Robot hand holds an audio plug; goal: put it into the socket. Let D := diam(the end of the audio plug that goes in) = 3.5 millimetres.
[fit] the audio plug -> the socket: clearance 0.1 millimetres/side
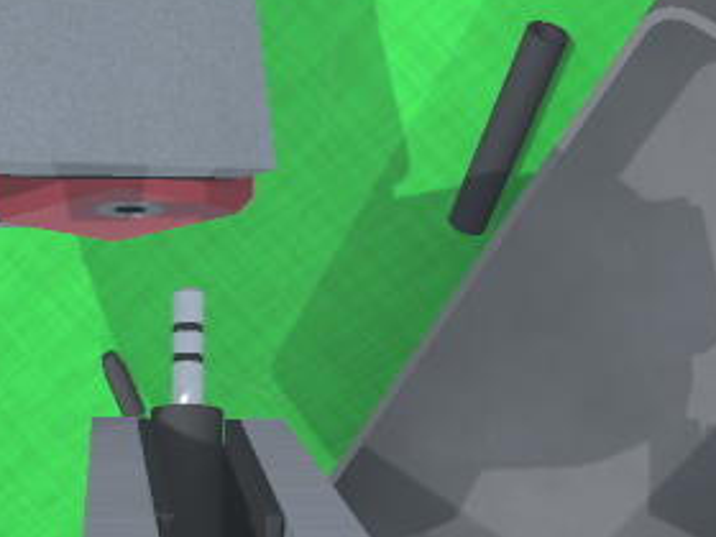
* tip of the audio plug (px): [188, 289]
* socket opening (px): [129, 209]
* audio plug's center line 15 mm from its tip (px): [187, 419]
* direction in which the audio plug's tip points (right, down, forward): [0.03, -0.98, 0.22]
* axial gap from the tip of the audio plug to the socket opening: 9.3 mm
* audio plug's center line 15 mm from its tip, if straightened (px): [188, 421]
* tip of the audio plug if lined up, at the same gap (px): [129, 289]
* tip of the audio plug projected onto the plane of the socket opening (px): [188, 209]

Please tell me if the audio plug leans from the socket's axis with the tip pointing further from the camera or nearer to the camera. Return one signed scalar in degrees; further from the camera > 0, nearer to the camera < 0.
6

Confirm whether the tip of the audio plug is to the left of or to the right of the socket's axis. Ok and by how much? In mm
right, 6.7 mm
